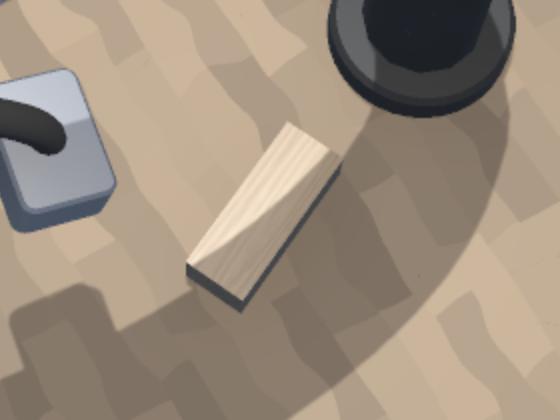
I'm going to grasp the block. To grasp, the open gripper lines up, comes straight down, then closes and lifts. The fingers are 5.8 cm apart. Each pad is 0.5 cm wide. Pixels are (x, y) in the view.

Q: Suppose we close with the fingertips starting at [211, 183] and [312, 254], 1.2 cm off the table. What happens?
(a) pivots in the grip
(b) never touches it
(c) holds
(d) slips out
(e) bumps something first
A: c
